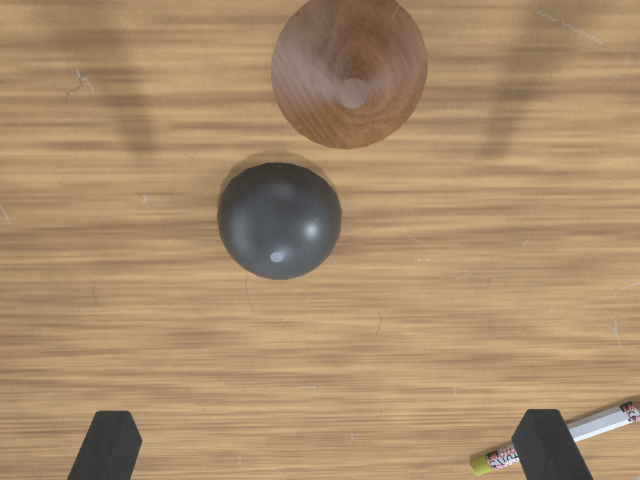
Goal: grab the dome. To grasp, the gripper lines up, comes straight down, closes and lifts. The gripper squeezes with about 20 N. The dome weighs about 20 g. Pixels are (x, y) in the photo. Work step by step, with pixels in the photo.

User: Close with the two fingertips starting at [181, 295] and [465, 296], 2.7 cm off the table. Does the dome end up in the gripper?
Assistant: Way in: clear.
Between the pads: nothing. They close 0.4 cm short of it.
Answer: No.
